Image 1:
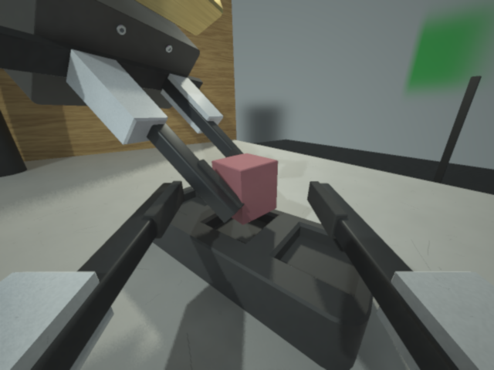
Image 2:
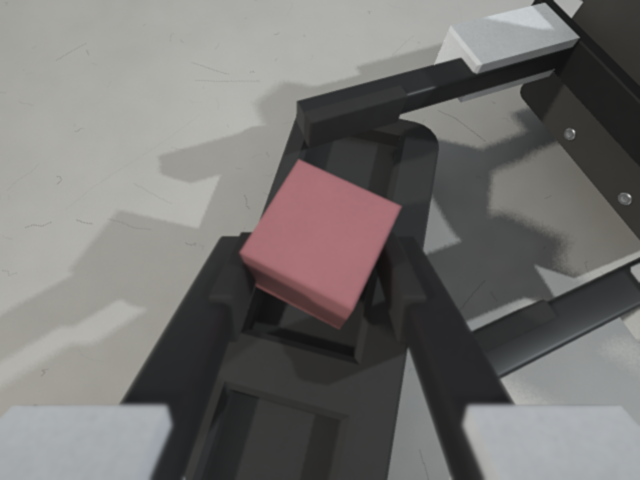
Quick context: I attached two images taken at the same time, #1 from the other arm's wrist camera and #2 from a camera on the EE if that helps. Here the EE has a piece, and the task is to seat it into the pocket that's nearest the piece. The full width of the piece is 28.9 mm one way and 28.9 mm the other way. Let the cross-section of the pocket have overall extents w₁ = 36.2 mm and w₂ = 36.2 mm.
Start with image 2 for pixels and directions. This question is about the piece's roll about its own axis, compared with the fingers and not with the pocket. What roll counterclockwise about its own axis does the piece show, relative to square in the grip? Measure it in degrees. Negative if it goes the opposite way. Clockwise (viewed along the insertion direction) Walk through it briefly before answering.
Across its bottom, its midline runs from (280, 249) to (357, 287)
Square in the fingers, that would run from (275, 267) to (361, 268)
So it's rolled about 27° clockwise
Answer: -27
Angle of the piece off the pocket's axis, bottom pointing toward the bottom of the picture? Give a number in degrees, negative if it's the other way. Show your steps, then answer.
Bottom at (318, 268)
30 mm back along its center line: (322, 233)
If it were straight, that would be at (320, 232)
The difference has a component of 0.5 px toward the bottom of the picture
At about 3.74 px/mm, that's 0.5 / 3.74 = 0.1 mm
Its rear end leans asin(0.1 / 30) = 0° that way
Answer: 0
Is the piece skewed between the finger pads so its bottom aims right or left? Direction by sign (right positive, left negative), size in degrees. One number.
-2
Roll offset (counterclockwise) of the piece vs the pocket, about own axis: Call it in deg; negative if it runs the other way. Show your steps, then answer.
Across its bottom, its midline runs from (280, 249) to (357, 287)
Matched to the pocket, that would run from (277, 257) to (360, 279)
So it's rolled about 13° clockwise
Answer: -13
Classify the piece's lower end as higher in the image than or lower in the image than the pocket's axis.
higher
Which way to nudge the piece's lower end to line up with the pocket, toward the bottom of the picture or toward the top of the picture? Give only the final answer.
down
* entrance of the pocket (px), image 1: (240, 218)
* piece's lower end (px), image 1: (246, 208)
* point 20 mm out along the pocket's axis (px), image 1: (239, 192)
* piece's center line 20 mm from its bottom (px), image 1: (245, 180)
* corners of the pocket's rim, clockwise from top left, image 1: (203, 221), (237, 202), (275, 215), (245, 241)
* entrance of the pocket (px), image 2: (315, 289)
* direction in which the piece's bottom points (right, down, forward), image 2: [-0.04, 0.36, 0.93]
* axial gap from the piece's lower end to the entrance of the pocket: 9.4 mm
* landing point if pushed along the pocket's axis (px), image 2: (318, 276)
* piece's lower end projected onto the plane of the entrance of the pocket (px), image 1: (246, 220)
